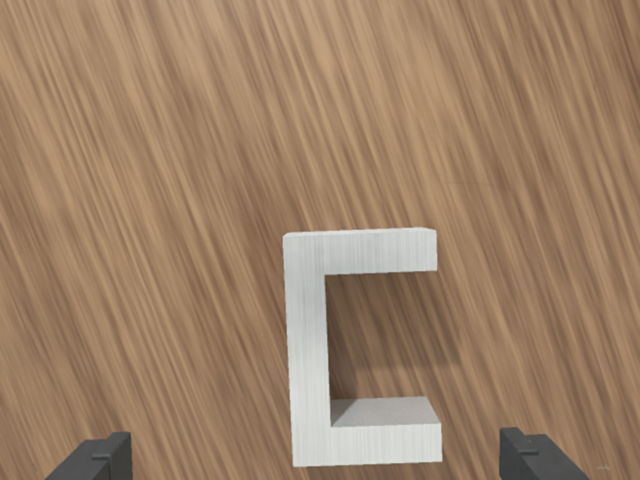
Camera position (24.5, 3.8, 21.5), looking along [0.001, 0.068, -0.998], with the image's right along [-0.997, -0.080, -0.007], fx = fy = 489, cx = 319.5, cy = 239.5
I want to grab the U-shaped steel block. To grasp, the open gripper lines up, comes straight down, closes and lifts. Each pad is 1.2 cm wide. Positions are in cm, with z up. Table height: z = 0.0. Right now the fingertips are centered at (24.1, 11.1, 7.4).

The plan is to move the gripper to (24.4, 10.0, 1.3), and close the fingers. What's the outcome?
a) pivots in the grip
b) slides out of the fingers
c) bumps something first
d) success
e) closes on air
d

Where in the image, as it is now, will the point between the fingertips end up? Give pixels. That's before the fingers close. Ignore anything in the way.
(312, 355)
